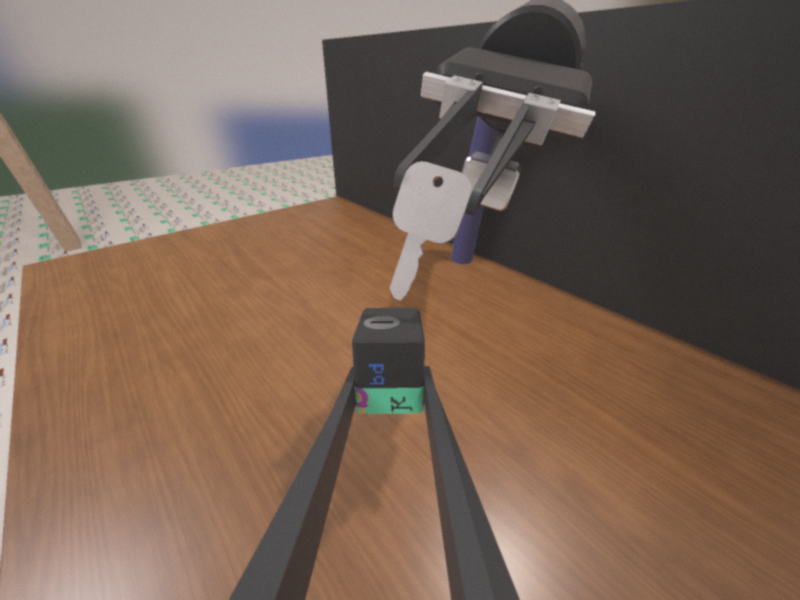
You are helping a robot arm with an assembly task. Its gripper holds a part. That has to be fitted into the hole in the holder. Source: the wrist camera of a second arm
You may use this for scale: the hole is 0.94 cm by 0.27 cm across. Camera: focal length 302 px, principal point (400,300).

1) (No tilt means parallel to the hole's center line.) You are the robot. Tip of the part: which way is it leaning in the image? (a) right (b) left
b

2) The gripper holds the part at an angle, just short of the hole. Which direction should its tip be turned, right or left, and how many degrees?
Right, 19 degrees

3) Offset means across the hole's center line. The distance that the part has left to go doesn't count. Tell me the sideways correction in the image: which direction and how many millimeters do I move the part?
Left, 6.7 mm

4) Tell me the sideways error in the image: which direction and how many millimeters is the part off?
Right, 6.7 mm

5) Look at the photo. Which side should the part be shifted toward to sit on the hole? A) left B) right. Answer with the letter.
A
